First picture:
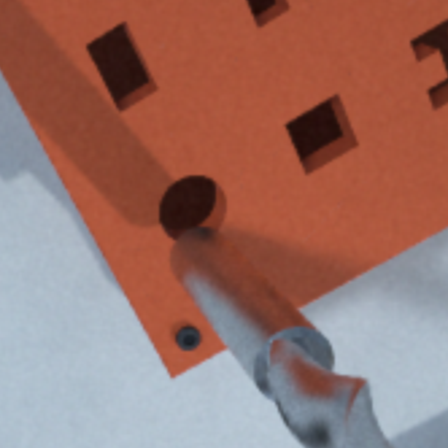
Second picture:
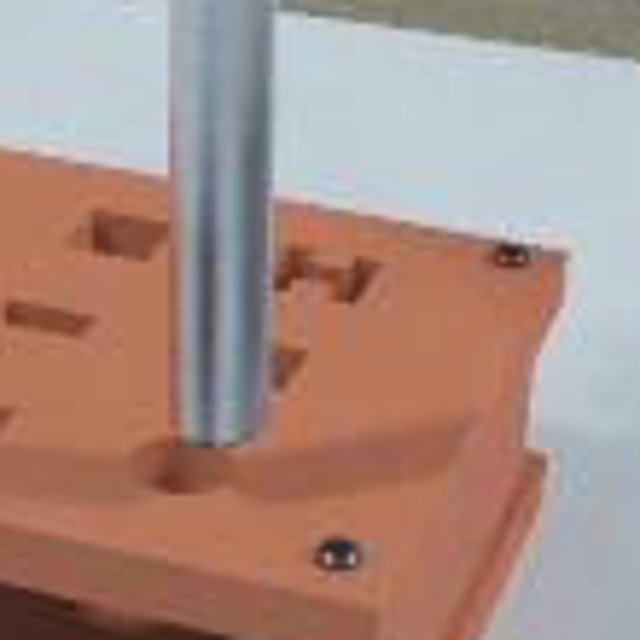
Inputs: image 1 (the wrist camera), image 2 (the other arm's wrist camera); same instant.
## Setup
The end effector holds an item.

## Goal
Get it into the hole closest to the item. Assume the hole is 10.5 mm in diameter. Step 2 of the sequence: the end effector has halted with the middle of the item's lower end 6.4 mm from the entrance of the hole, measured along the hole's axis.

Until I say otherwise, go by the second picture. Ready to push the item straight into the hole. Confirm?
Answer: Not yet. Swing the item's tail end 2° toward the viewer, pivoting on its leading end. Shift the item 3.2 mm to the left and 3.9 mm away from the viewer. Then guide it straight in.
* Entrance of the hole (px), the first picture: [192, 210]
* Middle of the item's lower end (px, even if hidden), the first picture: [198, 255]
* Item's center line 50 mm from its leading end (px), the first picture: [303, 377]
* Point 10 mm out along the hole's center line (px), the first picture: [207, 229]
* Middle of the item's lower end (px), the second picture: [218, 428]
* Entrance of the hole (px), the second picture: [182, 464]
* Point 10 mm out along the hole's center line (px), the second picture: [185, 371]
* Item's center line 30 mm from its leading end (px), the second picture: [222, 120]
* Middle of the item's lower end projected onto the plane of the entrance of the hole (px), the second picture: [216, 488]
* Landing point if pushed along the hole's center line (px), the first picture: [189, 242]
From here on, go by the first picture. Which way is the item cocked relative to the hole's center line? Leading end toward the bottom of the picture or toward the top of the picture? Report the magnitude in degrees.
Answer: Down, 3°
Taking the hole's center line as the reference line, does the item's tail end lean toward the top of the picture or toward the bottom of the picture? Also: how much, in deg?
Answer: Up, 3°
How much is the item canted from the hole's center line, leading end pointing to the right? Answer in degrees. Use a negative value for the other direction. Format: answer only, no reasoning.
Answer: 0
